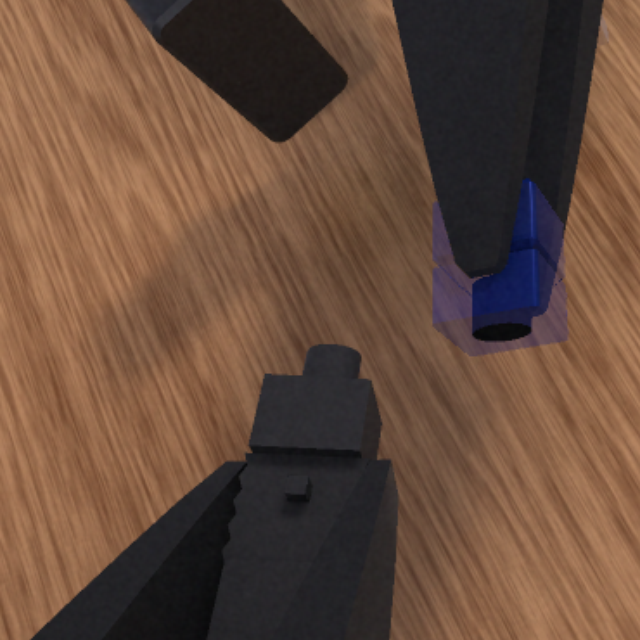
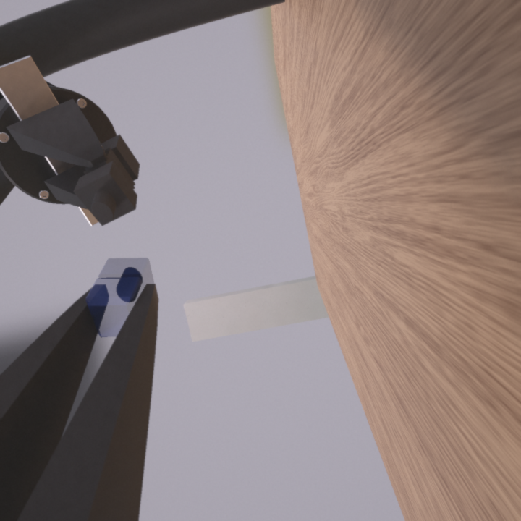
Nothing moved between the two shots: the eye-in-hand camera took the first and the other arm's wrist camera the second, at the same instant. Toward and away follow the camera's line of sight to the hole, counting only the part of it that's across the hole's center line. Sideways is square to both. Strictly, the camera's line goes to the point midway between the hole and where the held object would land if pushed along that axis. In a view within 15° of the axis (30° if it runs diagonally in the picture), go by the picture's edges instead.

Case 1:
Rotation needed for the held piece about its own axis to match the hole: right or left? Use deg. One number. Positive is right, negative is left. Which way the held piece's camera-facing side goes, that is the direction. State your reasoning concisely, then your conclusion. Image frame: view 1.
Across its tip, its midline runs from (309, 351) to (360, 354)
Matched to the hole, that would run from (312, 357) to (357, 349)
So it's rolled about 22° right
=> -22
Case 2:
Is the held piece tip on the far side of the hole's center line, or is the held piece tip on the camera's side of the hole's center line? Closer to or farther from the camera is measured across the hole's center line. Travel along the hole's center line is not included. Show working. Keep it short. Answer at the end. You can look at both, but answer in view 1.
View 1: tip at (334, 353), hole at (502, 332)
View 2: tip at (102, 212), hole at (132, 277)
Let g be the gap along the axis, d the offset away from view 1's camera, and s the offset to the right in view 1
s ≈ -26.9 mm
In view 1 it looks 3.1 mm out along the axis: 0.92 g + 0.39 d + 0.04 s = 3.1
In view 2 it looks -17.8 mm across the axis (right is positive): 0.55 d + 0.84 s = -17.8
Solving: g = 0.8 mm, d = 8.7 mm
=> far side
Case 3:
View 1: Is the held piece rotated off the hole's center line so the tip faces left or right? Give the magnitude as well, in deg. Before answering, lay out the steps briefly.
Tip at (334, 353)
30 mm back along its center line: (303, 522)
If it were straight, that would be at (327, 532)
The difference has a component of 20.6 px left
At about 6.89 px/mm, that's 20.6 / 6.89 = 3.0 mm
Its rear end leans asin(3.0 / 30) = 6° that way, so its tip points right
=> right, 6°
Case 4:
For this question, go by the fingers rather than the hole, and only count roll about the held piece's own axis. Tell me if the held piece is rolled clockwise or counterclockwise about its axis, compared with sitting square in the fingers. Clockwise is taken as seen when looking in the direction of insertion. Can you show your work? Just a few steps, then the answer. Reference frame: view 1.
Across its tip, its midline runs from (309, 351) to (360, 354)
Square in the fingers, that would run from (309, 353) to (359, 353)
So it's rolled about 7° clockwise
=> clockwise
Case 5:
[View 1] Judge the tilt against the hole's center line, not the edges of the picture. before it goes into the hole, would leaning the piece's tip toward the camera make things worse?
no
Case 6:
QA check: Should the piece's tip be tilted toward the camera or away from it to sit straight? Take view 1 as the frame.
The tip should be tilted 10° toward the camera.
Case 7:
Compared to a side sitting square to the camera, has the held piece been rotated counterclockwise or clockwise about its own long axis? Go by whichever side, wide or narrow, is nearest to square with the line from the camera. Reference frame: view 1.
counterclockwise
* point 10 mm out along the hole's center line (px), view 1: (503, 389)
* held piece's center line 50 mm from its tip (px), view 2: (116, 160)
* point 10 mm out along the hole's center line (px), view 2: (139, 262)
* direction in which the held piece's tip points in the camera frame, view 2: [0.21, 0.57, -0.80]
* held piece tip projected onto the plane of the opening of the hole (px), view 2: (101, 213)
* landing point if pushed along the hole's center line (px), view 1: (335, 349)
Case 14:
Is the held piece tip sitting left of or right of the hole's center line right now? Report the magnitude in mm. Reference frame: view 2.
left, 19.9 mm
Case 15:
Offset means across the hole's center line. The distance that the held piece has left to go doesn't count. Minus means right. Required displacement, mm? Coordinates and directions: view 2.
-19.9 mm
